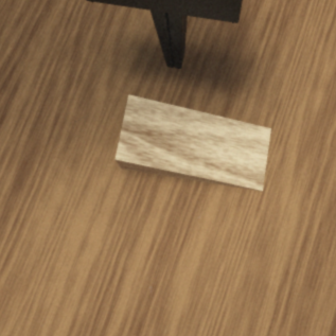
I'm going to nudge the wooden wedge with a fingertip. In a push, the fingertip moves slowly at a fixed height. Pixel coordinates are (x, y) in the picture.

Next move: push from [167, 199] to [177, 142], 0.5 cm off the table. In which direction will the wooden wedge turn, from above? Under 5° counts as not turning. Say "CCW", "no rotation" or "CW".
no rotation
